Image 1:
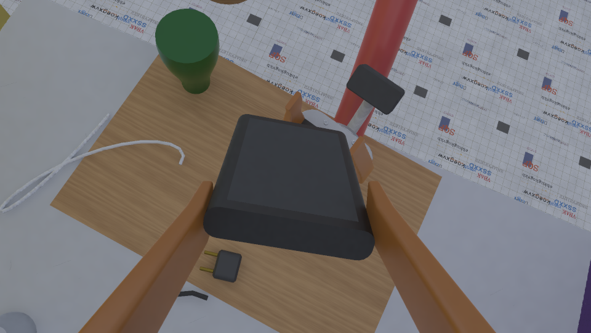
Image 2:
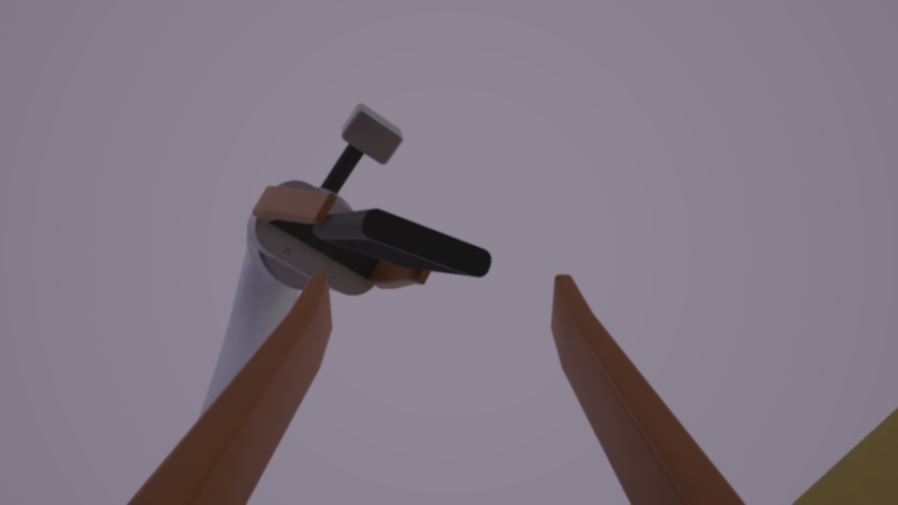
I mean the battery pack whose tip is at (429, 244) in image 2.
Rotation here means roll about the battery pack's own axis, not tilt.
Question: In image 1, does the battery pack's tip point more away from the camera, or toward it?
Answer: away

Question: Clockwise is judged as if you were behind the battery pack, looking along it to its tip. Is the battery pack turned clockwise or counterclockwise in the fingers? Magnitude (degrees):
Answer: clockwise, 11°

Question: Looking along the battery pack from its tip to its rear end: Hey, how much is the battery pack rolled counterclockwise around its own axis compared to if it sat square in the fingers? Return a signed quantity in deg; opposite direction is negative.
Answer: 11

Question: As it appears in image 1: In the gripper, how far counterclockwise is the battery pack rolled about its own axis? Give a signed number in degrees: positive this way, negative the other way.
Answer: -11
